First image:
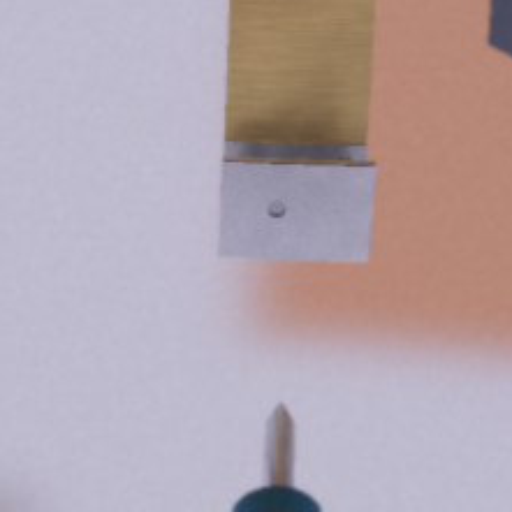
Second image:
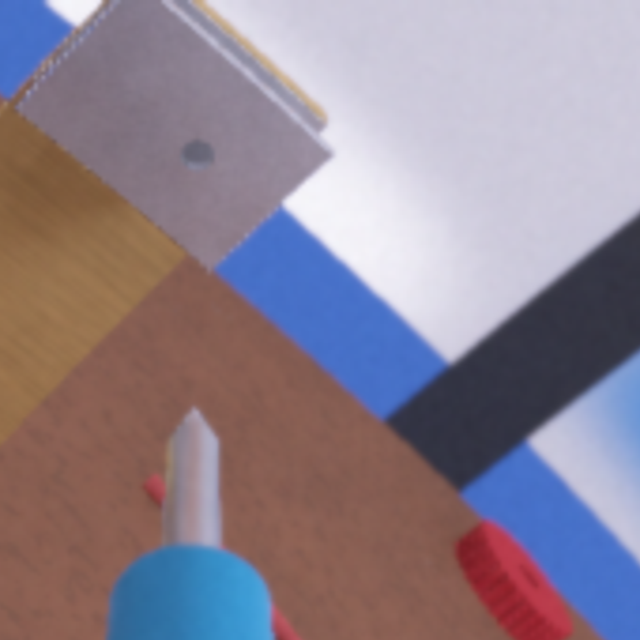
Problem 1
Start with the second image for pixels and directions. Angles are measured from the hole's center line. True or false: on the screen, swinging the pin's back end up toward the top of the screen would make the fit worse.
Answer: False
